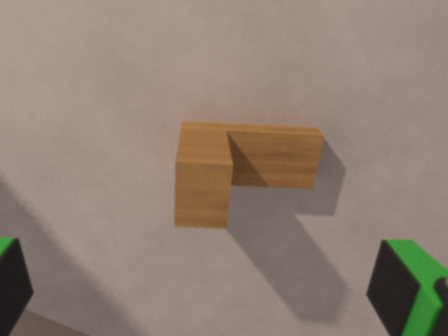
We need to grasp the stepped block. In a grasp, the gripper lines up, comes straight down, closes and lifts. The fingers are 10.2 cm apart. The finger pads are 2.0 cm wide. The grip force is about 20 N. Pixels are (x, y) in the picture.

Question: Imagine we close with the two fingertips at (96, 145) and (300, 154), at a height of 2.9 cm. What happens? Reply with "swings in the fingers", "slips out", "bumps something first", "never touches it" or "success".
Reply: success
